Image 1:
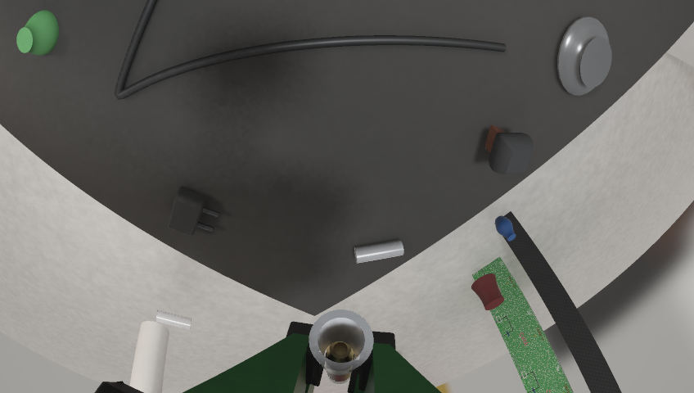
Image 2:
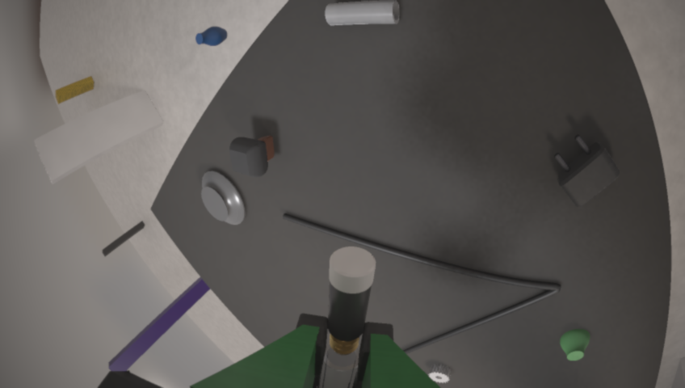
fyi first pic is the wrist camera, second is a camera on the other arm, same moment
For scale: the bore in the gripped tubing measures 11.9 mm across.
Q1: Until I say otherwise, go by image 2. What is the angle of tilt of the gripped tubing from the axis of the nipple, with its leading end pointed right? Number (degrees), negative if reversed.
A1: 2
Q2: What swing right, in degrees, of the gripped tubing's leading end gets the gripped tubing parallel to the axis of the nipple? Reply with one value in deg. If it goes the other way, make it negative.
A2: -2
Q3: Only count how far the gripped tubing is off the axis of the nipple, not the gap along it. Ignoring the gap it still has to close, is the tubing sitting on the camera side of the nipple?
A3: Yes
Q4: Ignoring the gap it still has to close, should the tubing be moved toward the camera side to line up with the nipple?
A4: No
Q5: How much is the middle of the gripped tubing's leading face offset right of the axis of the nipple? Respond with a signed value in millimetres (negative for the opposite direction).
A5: -0.4
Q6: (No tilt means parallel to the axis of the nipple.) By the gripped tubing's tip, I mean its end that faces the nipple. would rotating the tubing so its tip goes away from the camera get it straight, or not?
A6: no
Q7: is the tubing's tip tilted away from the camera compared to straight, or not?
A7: yes
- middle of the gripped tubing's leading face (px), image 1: (339, 355)
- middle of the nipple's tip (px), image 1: (340, 348)
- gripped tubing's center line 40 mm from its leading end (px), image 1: (340, 343)
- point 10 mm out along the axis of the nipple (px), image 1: (340, 341)
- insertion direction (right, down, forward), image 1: [-0.03, 0.71, 0.70]
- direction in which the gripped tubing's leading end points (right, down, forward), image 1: [-0.03, 0.57, 0.82]
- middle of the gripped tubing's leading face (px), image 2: (341, 355)
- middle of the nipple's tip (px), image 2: (343, 346)
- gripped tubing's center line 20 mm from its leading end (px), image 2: (336, 383)
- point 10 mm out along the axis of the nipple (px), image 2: (342, 358)
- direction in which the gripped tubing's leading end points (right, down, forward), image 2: [0.11, -0.94, -0.31]
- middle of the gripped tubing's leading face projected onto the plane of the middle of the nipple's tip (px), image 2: (341, 353)
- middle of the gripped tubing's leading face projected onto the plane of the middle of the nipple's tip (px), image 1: (339, 356)
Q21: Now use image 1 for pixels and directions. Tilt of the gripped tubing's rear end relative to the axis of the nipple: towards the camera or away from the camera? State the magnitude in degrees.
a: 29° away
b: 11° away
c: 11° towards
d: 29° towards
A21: c
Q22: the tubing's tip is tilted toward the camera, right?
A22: no
